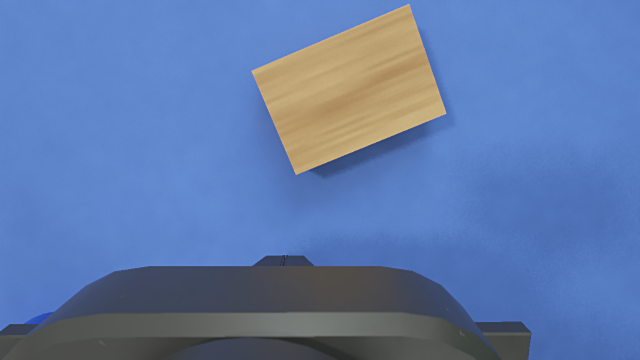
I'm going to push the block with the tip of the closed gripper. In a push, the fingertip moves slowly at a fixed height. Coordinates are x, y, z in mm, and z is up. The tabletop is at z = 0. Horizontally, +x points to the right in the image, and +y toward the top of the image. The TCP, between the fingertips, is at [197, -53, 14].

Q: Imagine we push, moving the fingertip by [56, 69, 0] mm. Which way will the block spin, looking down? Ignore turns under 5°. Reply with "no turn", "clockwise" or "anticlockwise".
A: anticlockwise

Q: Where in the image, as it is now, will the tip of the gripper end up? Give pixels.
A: [424, 93]

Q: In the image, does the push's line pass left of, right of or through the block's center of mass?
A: Right of it
